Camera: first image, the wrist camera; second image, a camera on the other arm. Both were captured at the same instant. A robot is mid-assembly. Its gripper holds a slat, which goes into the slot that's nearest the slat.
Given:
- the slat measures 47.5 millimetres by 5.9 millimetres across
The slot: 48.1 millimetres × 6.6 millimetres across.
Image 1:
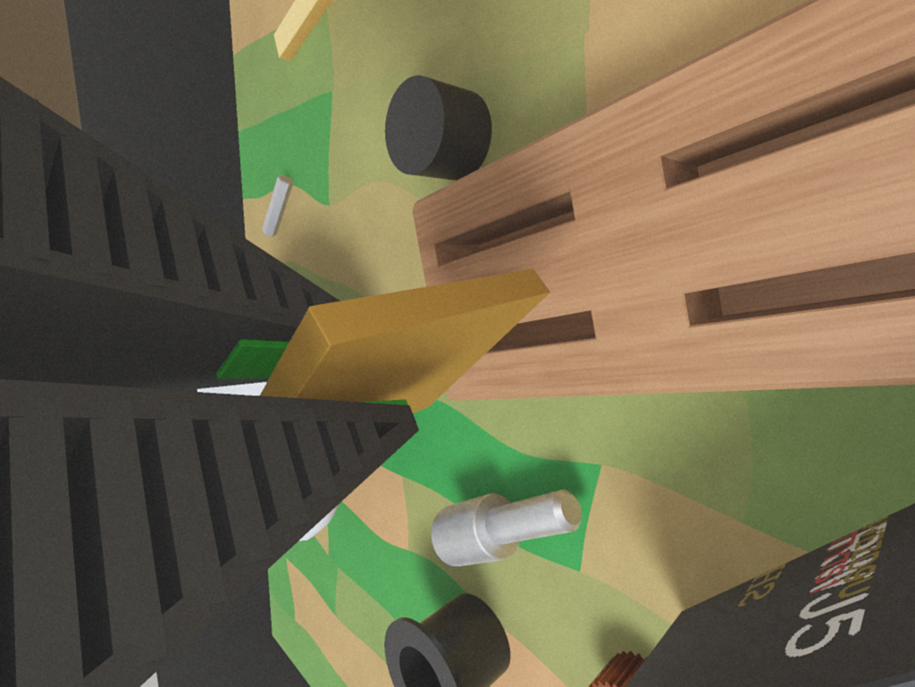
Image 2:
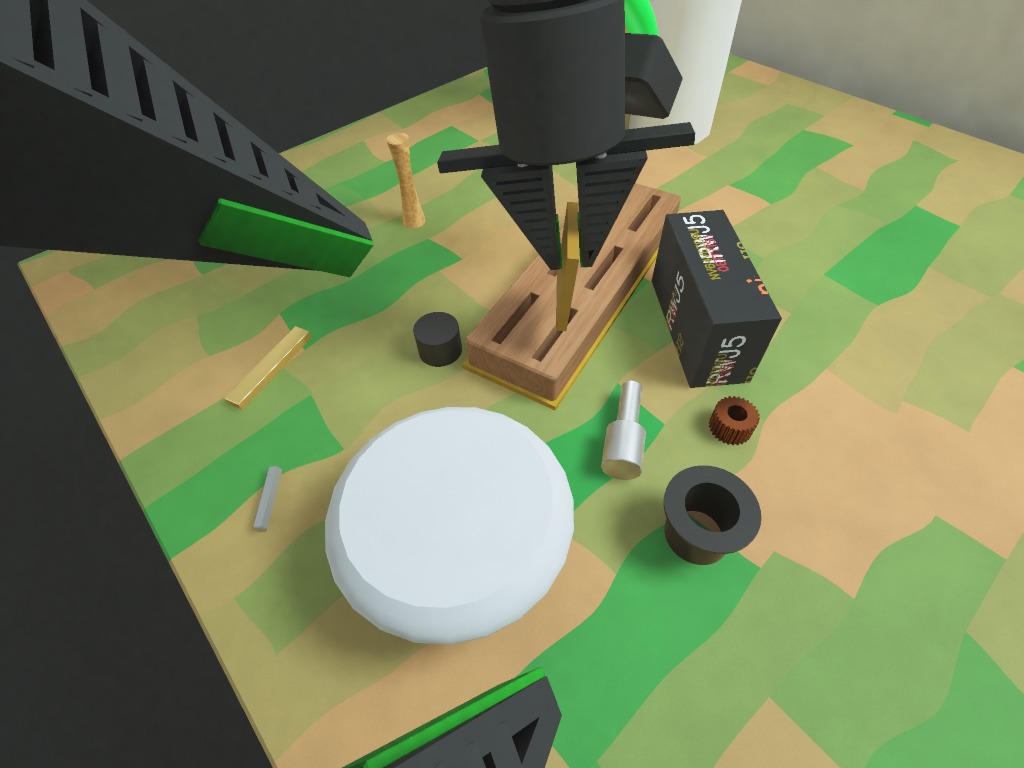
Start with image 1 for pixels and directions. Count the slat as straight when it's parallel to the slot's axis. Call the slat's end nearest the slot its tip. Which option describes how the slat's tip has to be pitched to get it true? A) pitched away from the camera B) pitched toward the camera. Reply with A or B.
B
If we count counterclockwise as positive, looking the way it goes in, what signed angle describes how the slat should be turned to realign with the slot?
-27°
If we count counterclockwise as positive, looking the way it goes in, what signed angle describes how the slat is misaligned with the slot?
27°
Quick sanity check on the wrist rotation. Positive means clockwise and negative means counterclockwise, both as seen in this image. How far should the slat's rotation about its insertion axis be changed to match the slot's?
27°
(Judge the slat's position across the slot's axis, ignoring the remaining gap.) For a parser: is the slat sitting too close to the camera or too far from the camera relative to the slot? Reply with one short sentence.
It is too close to the camera.
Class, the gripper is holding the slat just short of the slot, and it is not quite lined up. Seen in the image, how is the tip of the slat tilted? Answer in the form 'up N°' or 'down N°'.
up 4°
